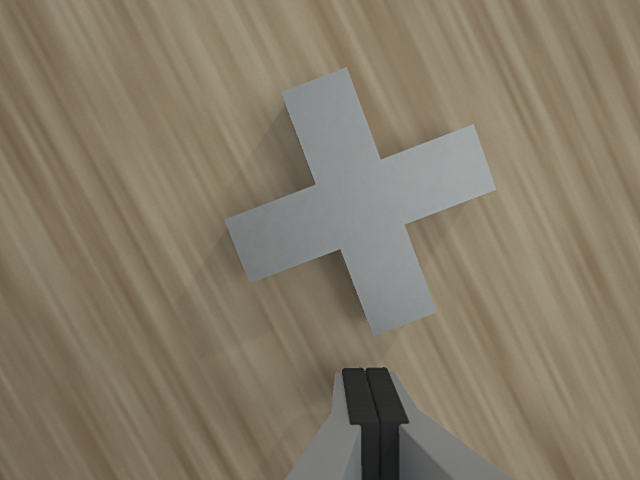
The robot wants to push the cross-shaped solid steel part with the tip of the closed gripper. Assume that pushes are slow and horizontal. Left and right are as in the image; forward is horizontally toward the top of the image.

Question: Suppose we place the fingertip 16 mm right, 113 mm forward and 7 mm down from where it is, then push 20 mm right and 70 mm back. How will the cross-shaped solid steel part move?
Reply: It slides, and turns clockwise by about 55° (seen from above).
